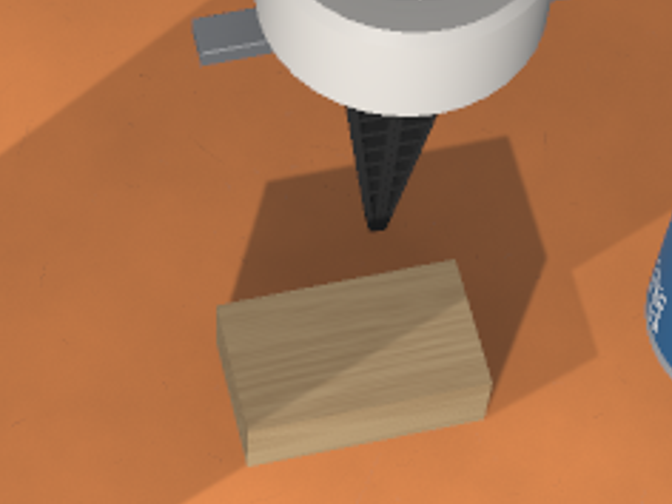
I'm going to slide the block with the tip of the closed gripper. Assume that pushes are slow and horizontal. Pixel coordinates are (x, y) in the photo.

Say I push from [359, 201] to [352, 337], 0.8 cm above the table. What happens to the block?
It slides along with almost no turn.
